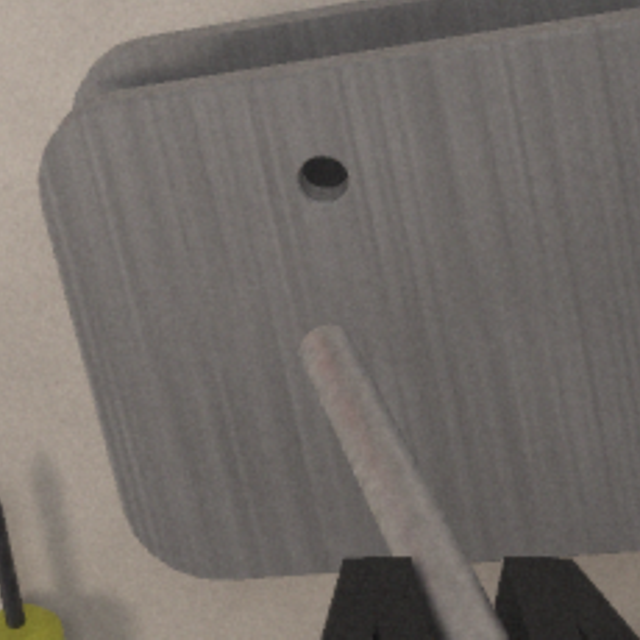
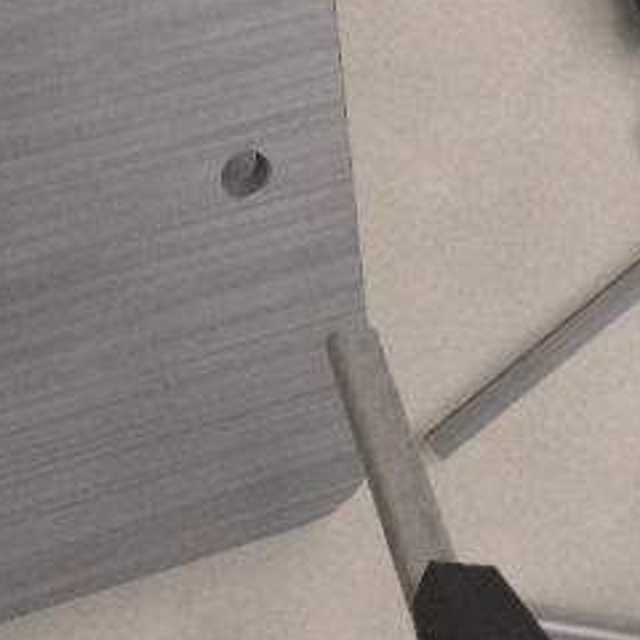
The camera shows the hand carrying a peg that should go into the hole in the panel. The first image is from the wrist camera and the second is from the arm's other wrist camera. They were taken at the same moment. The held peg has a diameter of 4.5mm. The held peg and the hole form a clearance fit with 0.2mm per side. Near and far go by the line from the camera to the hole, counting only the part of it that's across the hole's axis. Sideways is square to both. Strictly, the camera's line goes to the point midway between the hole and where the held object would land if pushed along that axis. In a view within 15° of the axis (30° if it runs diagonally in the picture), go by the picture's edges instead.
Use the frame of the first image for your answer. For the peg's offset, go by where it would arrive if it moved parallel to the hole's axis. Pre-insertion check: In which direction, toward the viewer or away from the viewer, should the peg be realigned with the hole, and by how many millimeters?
Toward the viewer, 1.4 mm

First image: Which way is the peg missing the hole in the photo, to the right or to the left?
It's missing it to the right.

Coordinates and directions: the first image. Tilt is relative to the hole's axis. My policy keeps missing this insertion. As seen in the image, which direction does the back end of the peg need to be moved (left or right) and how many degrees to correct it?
Left, 21 degrees

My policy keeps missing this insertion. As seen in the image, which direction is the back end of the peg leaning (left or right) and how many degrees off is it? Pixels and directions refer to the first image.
Right, 21 degrees

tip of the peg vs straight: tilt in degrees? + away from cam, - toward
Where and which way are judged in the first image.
-4°

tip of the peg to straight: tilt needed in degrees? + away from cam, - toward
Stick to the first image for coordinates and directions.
+4°
